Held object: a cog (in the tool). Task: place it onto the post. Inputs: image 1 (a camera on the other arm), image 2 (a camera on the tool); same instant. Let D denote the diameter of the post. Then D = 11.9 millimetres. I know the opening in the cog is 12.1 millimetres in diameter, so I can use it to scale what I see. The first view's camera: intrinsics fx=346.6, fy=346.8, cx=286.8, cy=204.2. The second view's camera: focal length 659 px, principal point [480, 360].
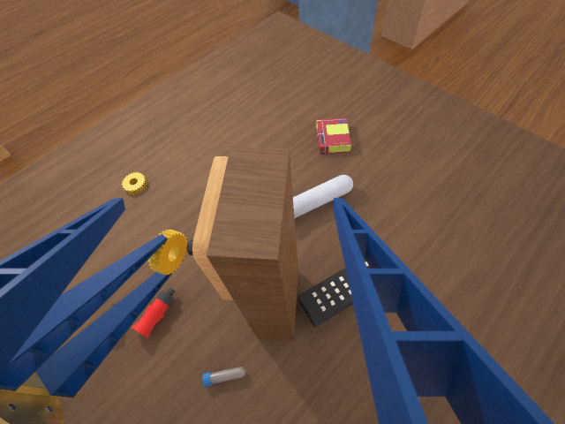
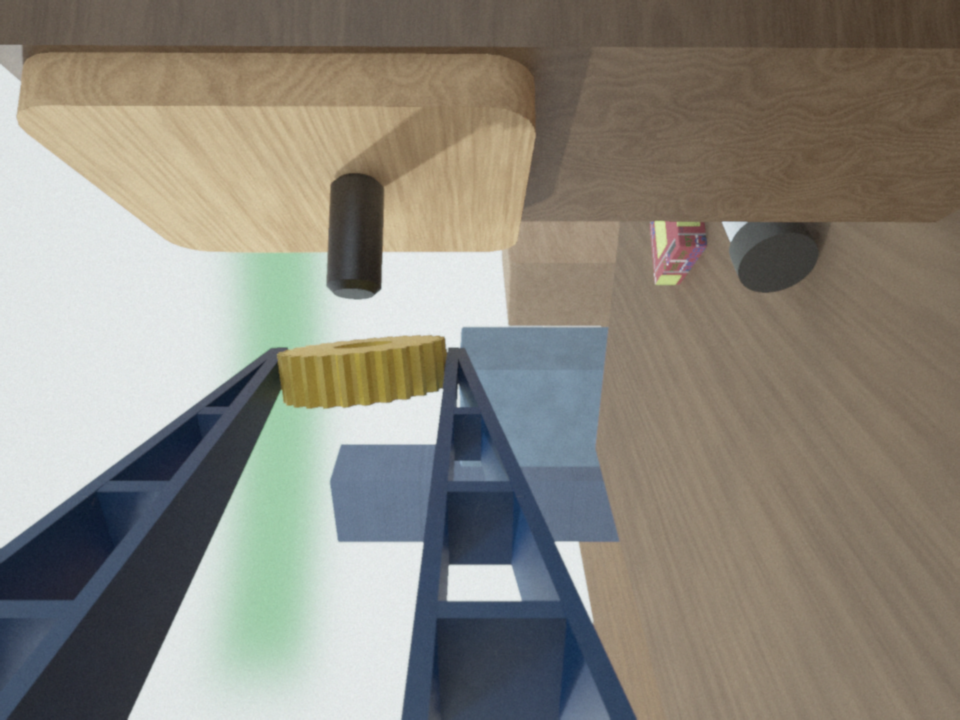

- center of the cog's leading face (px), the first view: [173, 253]
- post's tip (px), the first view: [188, 247]
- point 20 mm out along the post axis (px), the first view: [163, 245]
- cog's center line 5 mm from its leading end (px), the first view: [168, 251]
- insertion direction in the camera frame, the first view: [1.00, 0.04, -0.09]
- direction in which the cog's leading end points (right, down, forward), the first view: [0.92, 0.25, -0.32]
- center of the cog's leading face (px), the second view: [363, 344]
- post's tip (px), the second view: [353, 294]
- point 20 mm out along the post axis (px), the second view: [350, 387]
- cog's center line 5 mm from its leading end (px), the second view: [365, 368]
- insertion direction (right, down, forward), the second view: [0.00, -0.98, 0.18]
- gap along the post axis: 11.9 mm
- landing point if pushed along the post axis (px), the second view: [364, 288]
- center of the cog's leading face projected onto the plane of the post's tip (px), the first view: [188, 254]
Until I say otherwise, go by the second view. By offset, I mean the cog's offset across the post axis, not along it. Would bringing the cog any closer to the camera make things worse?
Yes
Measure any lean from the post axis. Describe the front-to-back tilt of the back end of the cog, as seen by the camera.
Leaning away from the camera
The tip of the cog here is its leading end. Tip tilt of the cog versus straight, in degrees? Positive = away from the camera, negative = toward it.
-16.3°
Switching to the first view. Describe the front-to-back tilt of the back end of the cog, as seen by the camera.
Leaning away from the camera
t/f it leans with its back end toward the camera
false
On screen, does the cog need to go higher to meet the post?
Yes
